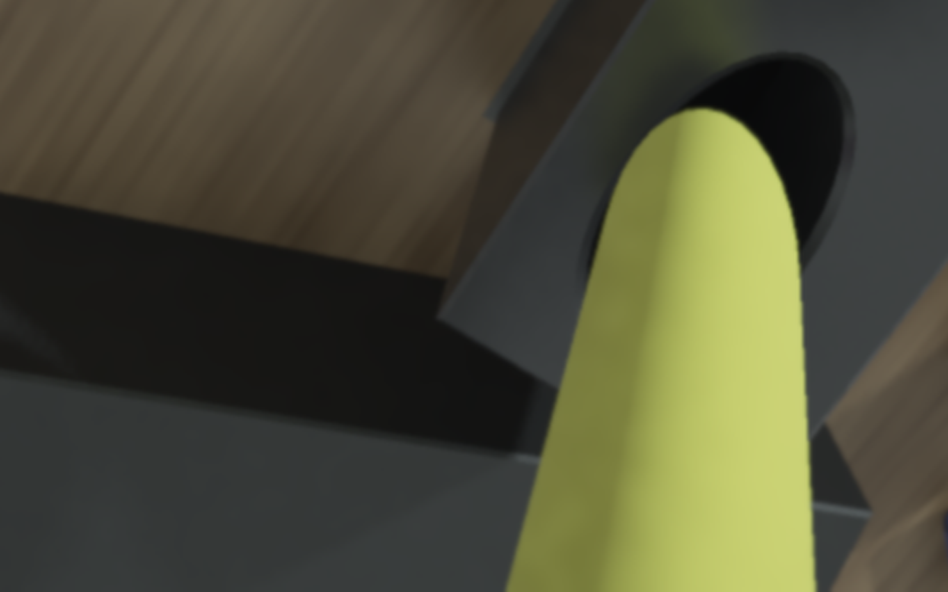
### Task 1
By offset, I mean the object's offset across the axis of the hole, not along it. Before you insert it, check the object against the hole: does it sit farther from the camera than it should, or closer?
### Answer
Farther

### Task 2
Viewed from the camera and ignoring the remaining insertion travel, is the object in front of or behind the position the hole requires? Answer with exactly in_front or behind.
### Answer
behind

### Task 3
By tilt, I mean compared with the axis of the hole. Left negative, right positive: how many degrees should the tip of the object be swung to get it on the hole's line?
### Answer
-4°

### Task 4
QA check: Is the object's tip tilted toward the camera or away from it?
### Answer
The tip is tilted 3° away from the camera.

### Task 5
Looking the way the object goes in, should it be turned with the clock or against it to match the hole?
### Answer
With it

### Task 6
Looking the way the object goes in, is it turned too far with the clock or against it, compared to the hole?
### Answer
Against it

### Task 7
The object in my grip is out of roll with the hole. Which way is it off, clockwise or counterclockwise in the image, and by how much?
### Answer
Counterclockwise, by 30°.

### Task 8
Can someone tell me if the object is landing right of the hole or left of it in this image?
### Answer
It's landing left of it.
